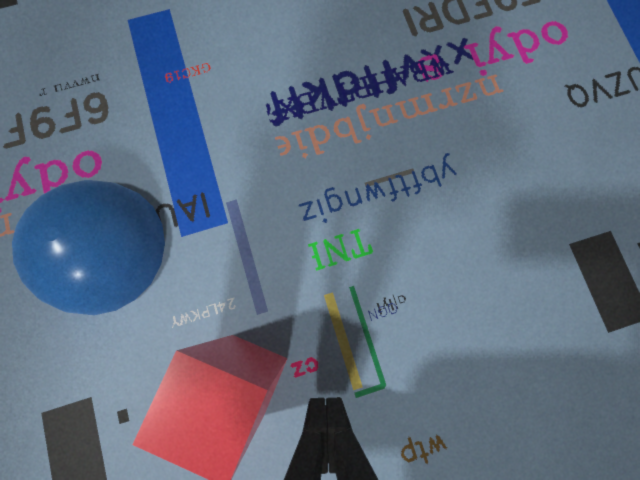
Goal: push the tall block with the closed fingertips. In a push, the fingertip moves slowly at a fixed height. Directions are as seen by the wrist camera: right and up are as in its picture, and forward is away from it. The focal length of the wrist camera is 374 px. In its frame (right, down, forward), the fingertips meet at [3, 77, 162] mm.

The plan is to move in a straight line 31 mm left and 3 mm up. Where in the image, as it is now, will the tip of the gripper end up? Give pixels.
[254, 410]

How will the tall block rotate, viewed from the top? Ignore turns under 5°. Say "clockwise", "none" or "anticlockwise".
clockwise
